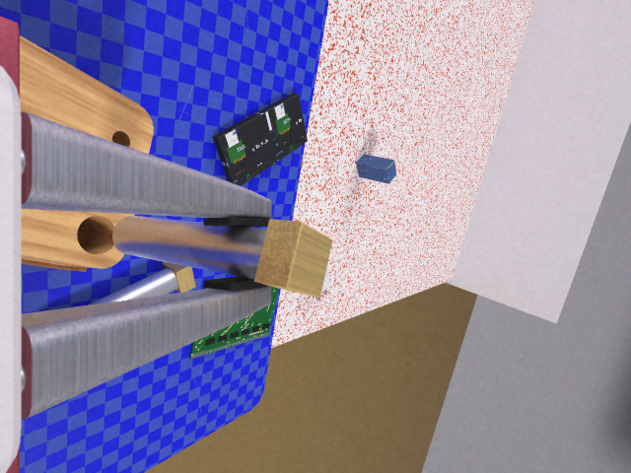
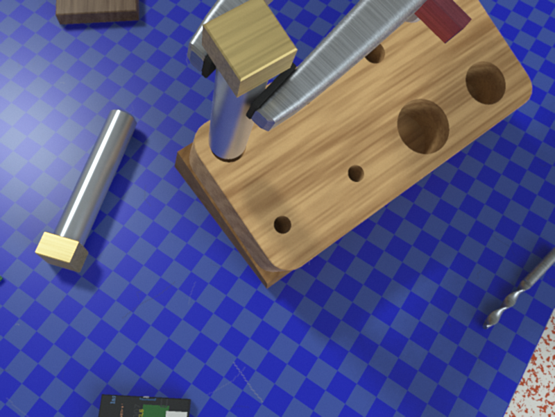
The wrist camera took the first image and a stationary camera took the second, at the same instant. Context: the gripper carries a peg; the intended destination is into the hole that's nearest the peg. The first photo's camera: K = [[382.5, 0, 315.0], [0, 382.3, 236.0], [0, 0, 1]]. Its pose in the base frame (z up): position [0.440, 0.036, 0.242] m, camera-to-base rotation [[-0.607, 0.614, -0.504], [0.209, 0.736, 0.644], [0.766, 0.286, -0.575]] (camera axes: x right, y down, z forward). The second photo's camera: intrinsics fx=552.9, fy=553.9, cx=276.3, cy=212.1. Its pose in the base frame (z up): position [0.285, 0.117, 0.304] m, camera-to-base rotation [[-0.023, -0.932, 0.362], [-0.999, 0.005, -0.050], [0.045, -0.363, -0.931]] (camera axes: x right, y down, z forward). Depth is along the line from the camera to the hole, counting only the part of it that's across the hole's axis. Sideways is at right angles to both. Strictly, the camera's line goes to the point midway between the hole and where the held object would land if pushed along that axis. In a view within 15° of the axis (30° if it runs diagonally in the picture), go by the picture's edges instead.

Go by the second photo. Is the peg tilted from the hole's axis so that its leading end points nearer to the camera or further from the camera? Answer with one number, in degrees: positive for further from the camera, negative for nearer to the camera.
-1

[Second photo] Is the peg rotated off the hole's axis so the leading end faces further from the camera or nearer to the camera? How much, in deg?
nearer, 1°

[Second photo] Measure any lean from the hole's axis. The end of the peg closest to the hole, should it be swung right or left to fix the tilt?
It should be swung left.

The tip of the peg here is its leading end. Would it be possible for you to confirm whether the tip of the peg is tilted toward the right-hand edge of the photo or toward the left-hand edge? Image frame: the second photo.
It is tilted toward the right-hand edge.

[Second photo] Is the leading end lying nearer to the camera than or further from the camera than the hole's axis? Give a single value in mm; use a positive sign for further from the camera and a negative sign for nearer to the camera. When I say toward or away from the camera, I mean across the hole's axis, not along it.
-4.2

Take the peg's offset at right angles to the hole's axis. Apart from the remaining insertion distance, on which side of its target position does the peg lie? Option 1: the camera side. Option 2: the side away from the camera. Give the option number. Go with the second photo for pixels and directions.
1
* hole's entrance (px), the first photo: (97, 235)
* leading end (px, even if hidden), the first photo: (129, 234)
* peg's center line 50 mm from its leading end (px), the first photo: (207, 246)
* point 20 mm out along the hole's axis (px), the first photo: (122, 235)
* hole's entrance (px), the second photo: (228, 144)
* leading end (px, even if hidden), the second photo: (227, 141)
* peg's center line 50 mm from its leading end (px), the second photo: (236, 99)
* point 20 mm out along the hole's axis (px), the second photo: (234, 133)
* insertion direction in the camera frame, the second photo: [-0.22, 0.12, 0.97]
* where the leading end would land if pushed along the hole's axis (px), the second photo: (222, 150)
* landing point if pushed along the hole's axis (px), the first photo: (107, 234)
